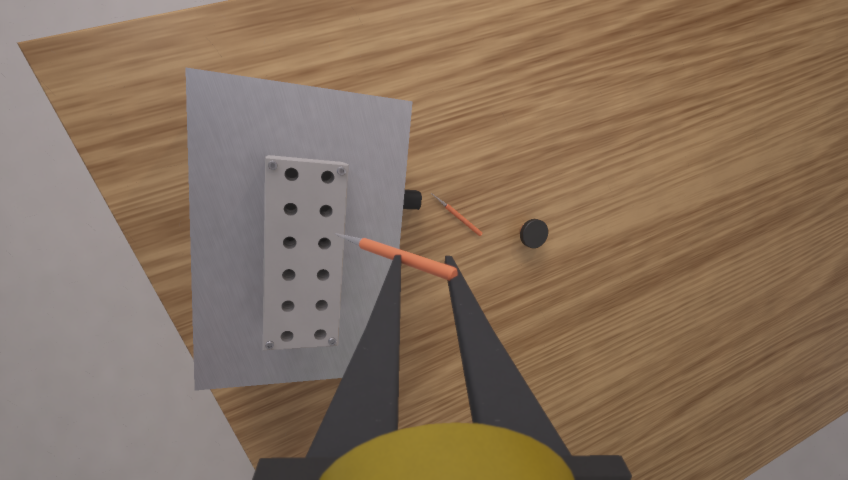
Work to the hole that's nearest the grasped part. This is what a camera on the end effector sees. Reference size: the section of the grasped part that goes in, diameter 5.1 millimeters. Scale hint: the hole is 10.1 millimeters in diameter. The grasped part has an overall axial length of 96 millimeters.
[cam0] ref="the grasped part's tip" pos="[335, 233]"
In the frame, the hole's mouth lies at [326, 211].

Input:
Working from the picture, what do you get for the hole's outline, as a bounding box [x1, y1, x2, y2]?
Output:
[319, 204, 332, 217]

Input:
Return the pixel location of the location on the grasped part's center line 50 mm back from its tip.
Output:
[388, 252]

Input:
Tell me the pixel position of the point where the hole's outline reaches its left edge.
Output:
[319, 211]

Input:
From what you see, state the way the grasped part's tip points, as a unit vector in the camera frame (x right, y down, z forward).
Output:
[-0.72, -0.21, 0.66]

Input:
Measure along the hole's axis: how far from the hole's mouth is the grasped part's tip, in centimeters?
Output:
Unclear from nearly end-on: about 5.30 to 8.50 cm. A look from the side would help.

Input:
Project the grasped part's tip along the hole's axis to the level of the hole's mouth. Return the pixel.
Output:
[327, 214]

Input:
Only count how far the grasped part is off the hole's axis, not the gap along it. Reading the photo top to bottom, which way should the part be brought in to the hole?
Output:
Toward the top

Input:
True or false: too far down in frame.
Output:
True

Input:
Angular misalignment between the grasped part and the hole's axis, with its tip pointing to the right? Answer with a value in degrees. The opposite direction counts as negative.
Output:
-28

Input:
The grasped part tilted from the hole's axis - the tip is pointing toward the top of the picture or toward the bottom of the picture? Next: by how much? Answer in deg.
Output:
Up, 2°

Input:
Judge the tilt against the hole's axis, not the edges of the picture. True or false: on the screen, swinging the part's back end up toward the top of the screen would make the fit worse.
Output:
False
